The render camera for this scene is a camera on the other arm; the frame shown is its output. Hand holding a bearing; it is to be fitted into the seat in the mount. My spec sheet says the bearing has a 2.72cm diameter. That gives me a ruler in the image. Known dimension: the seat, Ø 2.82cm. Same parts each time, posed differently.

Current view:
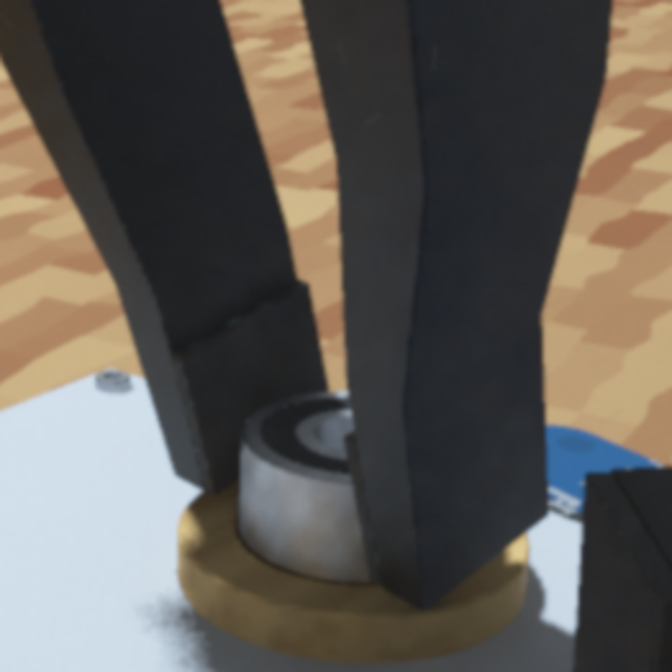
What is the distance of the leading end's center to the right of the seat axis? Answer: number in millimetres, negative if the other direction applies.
0
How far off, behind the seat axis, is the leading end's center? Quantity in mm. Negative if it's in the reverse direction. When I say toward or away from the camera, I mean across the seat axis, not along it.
0
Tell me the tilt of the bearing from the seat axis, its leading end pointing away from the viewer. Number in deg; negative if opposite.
0

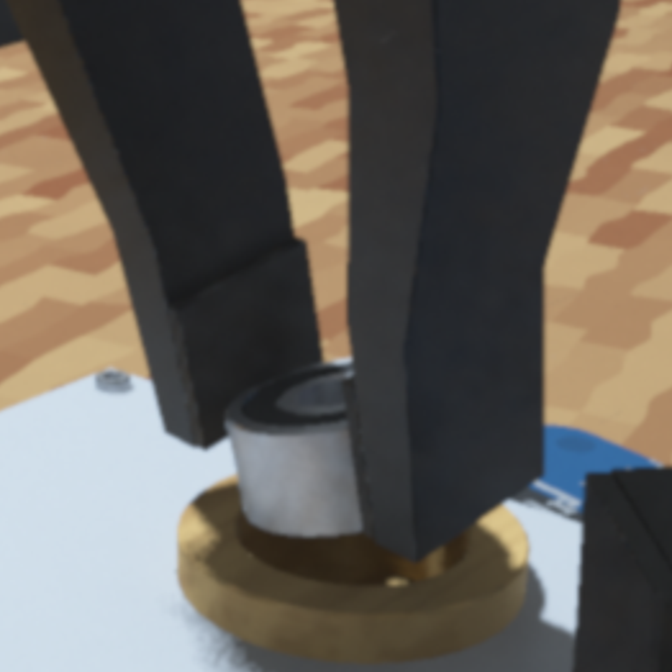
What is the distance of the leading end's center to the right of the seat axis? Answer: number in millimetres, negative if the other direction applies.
0
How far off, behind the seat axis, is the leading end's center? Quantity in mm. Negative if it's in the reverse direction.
0
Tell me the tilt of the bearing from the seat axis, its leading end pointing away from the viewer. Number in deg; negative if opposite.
-4

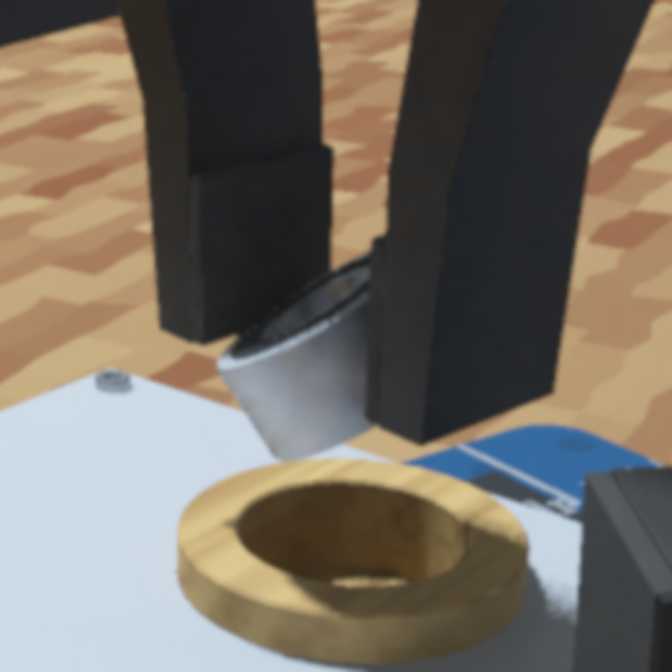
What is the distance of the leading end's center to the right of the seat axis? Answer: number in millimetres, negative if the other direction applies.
1
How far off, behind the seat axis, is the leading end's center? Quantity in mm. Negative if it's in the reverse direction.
-3
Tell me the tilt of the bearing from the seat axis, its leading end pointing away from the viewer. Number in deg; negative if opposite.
-5

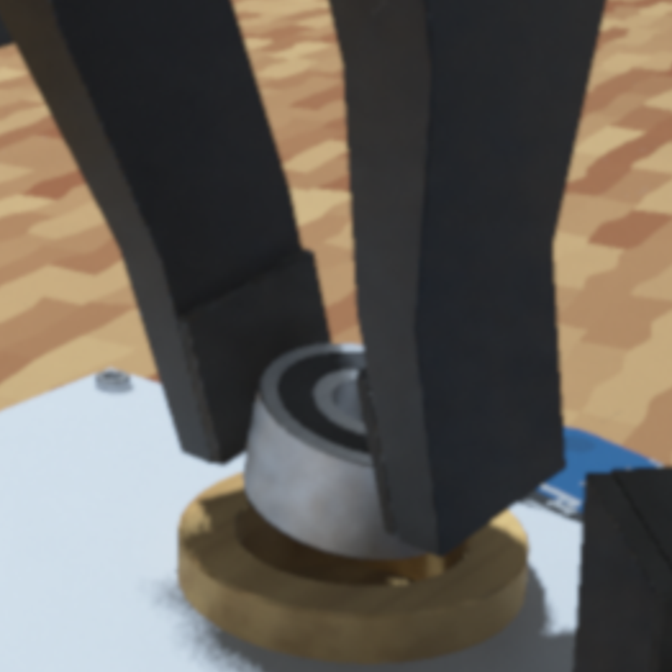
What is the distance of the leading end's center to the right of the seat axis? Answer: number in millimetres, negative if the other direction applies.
0
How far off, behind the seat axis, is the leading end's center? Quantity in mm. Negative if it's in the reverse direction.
0
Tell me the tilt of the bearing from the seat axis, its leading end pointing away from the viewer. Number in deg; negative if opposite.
8

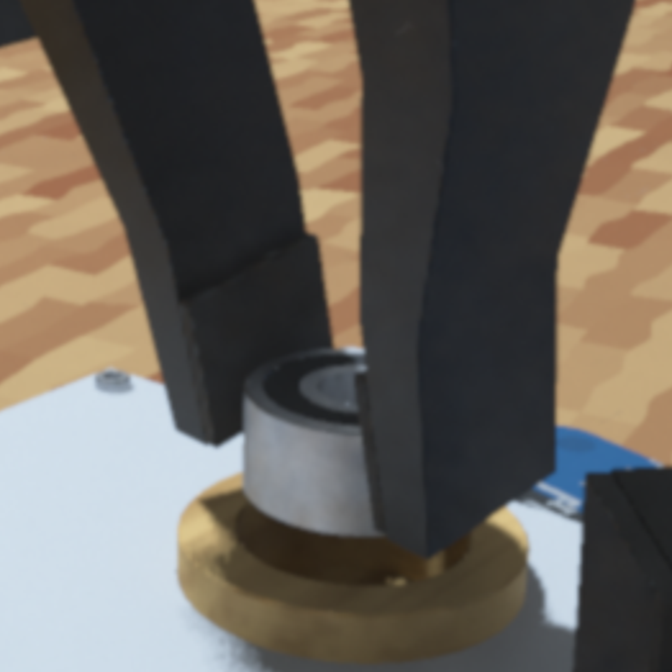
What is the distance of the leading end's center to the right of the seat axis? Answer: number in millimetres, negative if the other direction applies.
0
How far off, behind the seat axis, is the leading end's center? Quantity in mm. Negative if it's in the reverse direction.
0
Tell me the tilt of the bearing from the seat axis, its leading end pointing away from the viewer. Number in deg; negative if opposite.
0

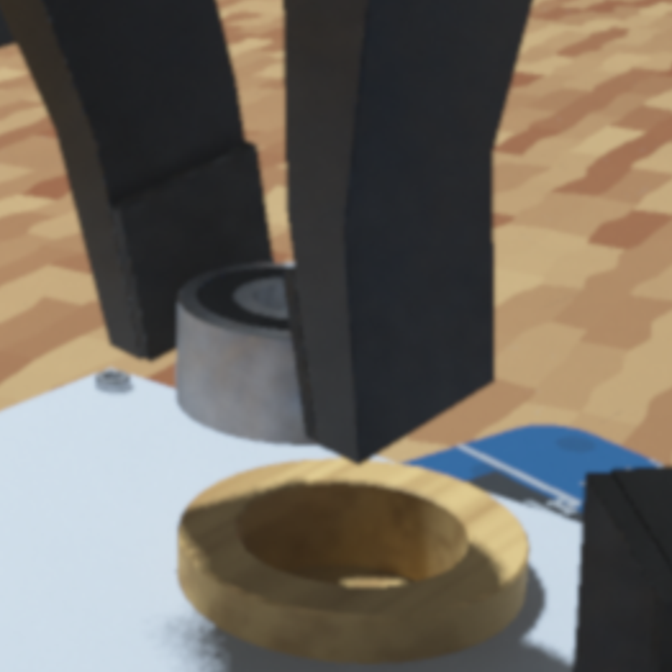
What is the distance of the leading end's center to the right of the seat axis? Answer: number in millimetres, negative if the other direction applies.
-8
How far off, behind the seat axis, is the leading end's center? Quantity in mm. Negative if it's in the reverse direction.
-1
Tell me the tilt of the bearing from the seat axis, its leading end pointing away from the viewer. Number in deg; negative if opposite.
0
